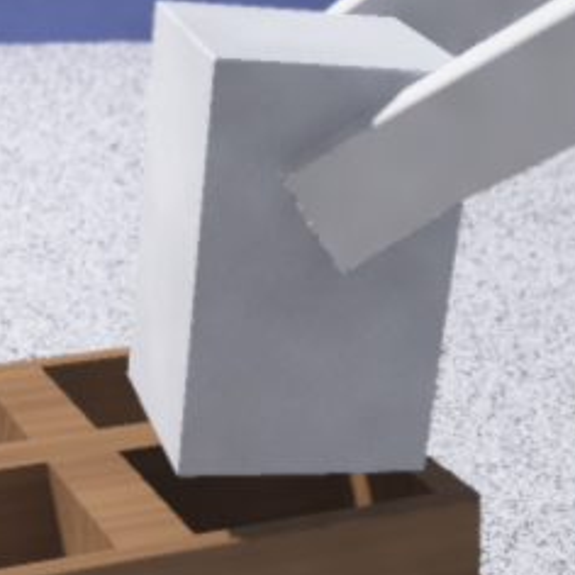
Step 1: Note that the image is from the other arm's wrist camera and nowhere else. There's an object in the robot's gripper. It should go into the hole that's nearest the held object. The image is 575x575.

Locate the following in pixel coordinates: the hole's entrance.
[272, 471]
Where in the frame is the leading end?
[270, 423]
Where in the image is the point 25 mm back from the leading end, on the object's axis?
[284, 298]
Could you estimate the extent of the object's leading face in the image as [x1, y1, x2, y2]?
[131, 378, 419, 476]
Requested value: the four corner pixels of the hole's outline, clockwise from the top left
[116, 451], [337, 417], [437, 492], [194, 535]
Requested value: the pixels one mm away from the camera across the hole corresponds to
1.9
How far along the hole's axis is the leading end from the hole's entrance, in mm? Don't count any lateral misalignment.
10 mm
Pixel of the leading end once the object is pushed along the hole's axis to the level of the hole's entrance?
[272, 471]
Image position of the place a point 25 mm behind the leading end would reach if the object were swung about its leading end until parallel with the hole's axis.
[266, 295]
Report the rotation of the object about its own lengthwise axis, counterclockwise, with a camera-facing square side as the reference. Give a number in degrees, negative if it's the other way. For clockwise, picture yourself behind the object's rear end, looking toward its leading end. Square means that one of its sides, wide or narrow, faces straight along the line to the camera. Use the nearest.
+17.1
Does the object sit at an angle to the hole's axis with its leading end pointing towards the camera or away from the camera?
away
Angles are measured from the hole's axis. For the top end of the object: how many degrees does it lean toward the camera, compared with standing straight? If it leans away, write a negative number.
+3.7°
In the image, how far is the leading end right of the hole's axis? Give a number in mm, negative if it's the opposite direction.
0
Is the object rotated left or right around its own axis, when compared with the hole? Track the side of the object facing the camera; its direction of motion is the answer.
left
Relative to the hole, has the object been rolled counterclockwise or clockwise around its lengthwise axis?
clockwise
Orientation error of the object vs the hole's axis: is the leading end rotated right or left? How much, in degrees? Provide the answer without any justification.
7.3 degrees left
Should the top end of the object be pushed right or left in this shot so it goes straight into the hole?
Left.
